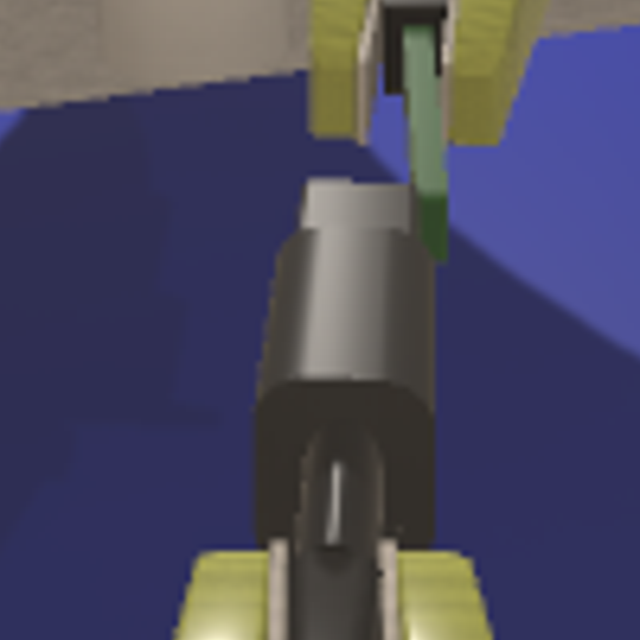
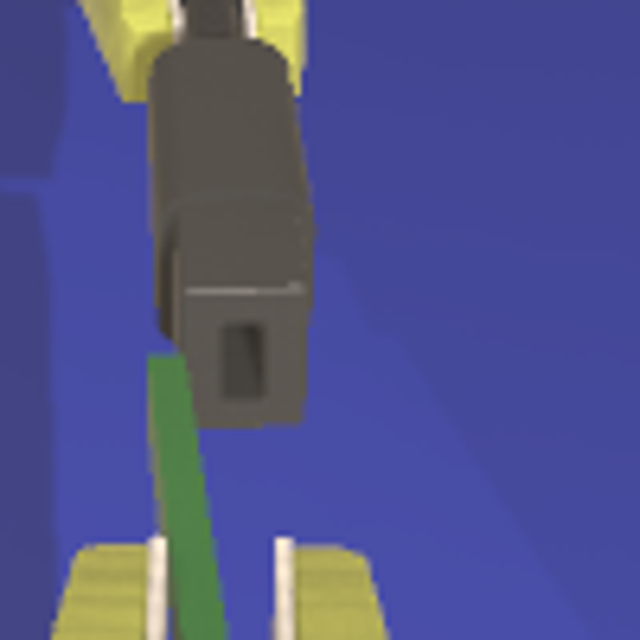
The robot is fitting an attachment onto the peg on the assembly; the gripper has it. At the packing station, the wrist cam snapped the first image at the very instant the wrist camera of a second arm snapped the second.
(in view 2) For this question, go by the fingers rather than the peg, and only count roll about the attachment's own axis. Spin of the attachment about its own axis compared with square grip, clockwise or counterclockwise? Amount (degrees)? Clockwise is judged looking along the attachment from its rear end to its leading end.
0°

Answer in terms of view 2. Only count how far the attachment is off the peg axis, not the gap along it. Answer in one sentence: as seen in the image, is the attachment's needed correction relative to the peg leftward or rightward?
Its needed correction is leftward.

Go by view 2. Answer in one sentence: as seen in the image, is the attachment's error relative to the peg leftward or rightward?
Its error is rightward.

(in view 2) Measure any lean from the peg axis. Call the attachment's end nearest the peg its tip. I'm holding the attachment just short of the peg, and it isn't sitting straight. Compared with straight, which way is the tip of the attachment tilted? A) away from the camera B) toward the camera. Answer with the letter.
A

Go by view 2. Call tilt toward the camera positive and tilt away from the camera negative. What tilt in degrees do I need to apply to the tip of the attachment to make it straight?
+4°

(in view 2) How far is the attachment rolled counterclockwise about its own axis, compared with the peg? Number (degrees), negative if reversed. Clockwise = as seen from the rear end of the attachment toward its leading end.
0

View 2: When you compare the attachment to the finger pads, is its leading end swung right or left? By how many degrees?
left, 3°

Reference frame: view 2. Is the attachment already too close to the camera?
No

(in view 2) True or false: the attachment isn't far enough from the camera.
False

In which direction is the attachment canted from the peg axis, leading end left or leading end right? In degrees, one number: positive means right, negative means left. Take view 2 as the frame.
-4

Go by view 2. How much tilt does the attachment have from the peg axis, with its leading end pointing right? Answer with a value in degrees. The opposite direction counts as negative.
-4

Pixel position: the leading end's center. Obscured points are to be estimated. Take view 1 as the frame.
(359, 253)

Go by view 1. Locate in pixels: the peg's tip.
(432, 231)

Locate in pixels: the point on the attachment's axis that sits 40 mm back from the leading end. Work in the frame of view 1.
(338, 546)

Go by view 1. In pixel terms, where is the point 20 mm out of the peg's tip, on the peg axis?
(444, 373)

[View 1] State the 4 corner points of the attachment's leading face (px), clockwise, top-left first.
(301, 179), (418, 182), (417, 327), (302, 323)

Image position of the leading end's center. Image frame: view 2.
(243, 361)

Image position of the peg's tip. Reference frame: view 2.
(165, 389)

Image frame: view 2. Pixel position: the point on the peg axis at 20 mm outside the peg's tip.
(145, 239)

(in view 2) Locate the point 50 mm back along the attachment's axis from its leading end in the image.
(209, 14)

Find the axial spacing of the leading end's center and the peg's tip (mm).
3 mm

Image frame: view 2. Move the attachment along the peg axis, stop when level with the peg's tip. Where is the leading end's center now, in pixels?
(248, 386)

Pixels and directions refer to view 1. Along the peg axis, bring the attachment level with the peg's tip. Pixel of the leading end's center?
(359, 234)
